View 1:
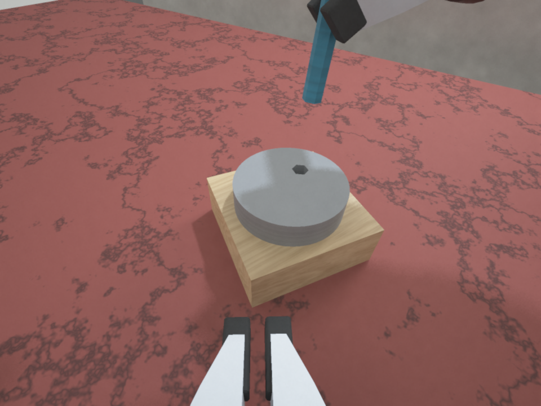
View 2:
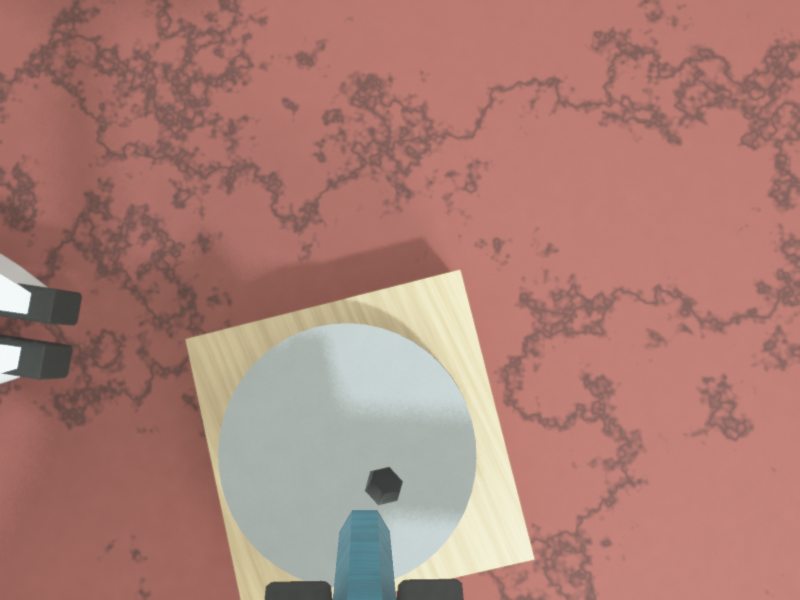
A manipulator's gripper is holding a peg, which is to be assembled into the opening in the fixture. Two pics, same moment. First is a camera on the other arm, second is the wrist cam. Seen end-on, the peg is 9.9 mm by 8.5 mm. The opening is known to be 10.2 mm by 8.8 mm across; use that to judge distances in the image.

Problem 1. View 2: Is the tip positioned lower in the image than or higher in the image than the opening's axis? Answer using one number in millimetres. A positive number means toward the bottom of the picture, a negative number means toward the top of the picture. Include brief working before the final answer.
Tip at x=364, y=531, opening at x=383, y=485
Gap along the axis ≈ 43.3 mm
Pushed straight in, it lands at x=384, y=490
Its miss has a component of 4.2 px toward the bottom of the picture
Scale that way ≈ 4.0 px/mm
Offset = 4.2 / 4.0 = 1.0 mm
So: 1.0
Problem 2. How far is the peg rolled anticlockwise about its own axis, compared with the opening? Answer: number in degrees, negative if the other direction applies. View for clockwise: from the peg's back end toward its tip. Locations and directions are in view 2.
-14
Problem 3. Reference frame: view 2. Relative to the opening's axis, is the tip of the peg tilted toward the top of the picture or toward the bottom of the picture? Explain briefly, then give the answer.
Tip at x=364, y=531
20 mm back along its center line: x=364, y=575
If it were straight, that would be at x=350, y=559
The difference has a component of 15.3 px toward the bottom of the picture
At about 6.16 px/mm, that's 15.3 / 6.16 = 2.5 mm
Its back end leans asin(2.5 / 20) = 7° that way, so its tip points toward the top of the picture
So: up
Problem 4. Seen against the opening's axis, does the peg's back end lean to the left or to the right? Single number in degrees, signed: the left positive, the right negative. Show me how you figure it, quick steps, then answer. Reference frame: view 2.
Tip at x=364, y=531
20 mm back along its center line: x=364, y=575
If it were straight, that would be at x=350, y=559
The difference has a component of 14.1 px to the right
At about 5.94 px/mm, that's 14.1 / 5.94 = 2.4 mm
Its back end leans asin(2.4 / 20) = 7° that way, so its tip points to the left
So: -7
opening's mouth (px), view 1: x=300, y=169
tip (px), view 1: x=311, y=100
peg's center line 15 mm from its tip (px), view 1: x=318, y=68
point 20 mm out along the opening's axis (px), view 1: x=304, y=141
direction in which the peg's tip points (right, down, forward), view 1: [-0.13, 0.78, 0.61]
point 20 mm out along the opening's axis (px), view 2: x=375, y=501
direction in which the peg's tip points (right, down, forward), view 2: [-0.04, -0.04, 1.00]
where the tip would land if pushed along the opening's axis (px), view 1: x=301, y=169
